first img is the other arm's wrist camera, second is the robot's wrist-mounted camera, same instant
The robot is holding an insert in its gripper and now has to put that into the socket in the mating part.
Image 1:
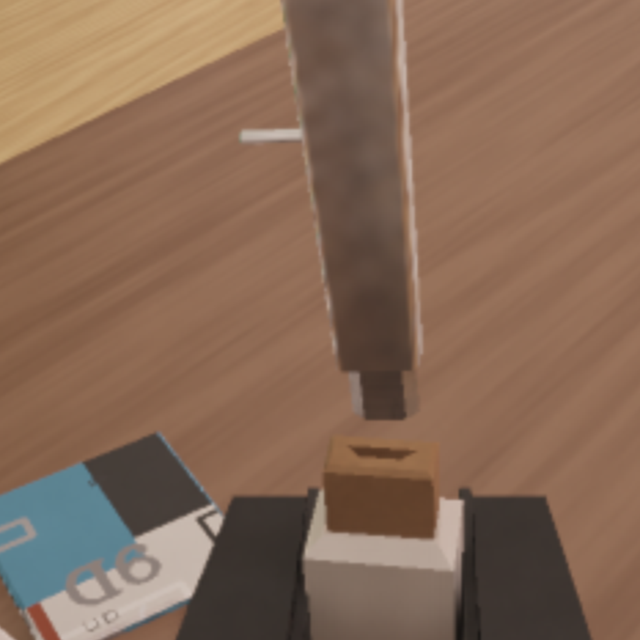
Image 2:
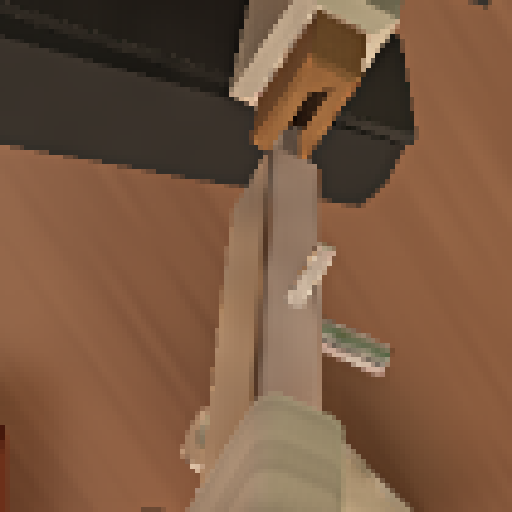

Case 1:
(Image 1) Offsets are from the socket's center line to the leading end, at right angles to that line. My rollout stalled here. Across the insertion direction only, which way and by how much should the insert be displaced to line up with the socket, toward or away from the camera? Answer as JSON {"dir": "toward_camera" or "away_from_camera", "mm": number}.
{"dir": "away_from_camera", "mm": 1.3}
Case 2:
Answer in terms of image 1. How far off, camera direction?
1.3 mm too close to the camera.
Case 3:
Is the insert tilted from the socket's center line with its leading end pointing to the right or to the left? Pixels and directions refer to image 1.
right
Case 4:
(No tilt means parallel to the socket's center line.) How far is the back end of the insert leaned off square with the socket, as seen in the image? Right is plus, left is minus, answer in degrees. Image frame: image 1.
-2.8°
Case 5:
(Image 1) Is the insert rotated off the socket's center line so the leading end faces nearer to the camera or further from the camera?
nearer
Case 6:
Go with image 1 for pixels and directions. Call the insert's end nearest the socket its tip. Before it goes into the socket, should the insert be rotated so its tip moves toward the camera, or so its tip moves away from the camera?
It should be rotated so its tip moves away from the camera.
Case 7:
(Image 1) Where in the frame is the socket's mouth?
[381, 453]
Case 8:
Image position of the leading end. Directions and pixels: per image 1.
[386, 416]
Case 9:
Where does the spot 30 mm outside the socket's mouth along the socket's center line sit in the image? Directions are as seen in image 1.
[364, 76]
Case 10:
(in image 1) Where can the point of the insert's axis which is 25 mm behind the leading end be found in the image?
[351, 86]
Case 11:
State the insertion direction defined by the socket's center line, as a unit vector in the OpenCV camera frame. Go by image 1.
[0.02, 0.86, 0.51]
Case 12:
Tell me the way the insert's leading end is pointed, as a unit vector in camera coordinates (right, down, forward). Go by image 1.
[0.07, 0.88, 0.47]
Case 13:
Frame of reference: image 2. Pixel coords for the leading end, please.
[277, 149]
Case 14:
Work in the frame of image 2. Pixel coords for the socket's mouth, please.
[305, 114]
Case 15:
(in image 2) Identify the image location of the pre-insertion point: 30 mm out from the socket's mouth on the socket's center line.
[261, 401]
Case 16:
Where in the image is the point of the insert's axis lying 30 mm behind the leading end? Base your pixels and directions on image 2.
[261, 439]
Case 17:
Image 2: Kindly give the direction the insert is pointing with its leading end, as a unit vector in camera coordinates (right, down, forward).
[-0.01, -0.37, 0.93]
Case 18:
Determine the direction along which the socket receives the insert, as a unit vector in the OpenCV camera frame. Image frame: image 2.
[0.05, -0.39, 0.92]
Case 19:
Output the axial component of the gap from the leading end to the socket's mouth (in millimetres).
4.5 mm
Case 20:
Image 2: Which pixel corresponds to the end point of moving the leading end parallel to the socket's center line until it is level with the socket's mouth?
[283, 112]
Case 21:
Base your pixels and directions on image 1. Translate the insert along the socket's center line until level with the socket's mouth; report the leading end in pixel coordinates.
[388, 465]
